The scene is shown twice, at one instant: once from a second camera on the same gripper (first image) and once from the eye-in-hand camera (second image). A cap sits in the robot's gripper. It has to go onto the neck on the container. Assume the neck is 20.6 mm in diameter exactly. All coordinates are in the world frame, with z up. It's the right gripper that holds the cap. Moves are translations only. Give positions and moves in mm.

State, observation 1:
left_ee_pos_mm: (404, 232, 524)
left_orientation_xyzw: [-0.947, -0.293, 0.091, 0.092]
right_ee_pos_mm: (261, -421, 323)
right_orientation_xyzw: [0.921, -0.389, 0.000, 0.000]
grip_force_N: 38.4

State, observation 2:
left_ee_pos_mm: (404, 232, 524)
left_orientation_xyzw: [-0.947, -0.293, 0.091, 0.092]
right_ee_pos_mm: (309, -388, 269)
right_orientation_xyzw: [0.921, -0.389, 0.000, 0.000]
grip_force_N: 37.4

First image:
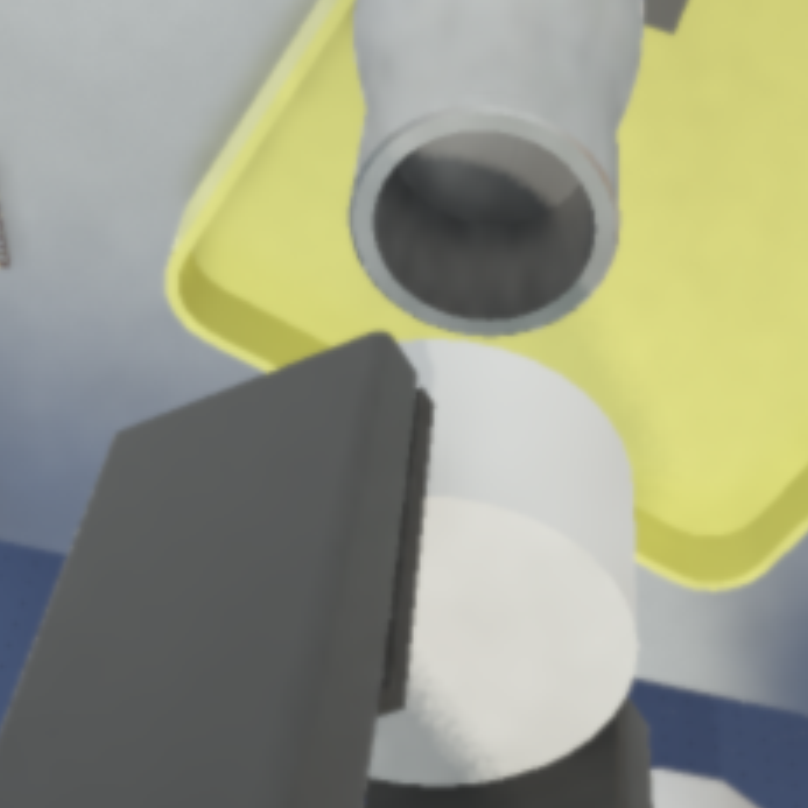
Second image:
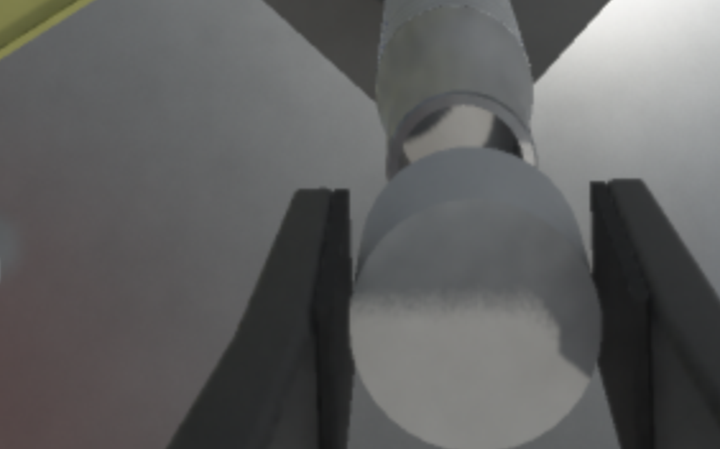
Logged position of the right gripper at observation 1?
(261, -421, 323)
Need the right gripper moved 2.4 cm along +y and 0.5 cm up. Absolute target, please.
(309, -364, 274)
